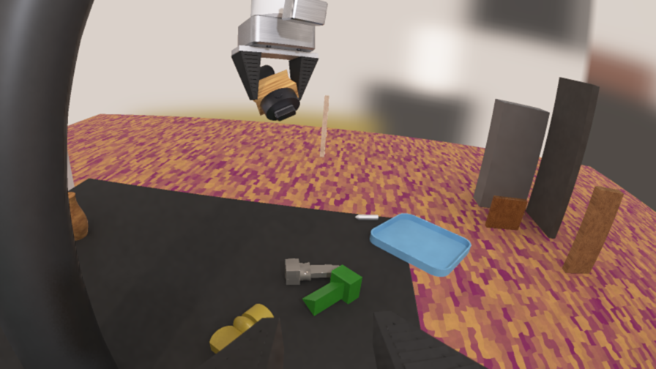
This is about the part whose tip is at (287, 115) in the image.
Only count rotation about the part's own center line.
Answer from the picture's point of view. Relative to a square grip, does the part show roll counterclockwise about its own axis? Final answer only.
yes
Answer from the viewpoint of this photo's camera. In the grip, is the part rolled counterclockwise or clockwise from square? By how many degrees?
30° counterclockwise
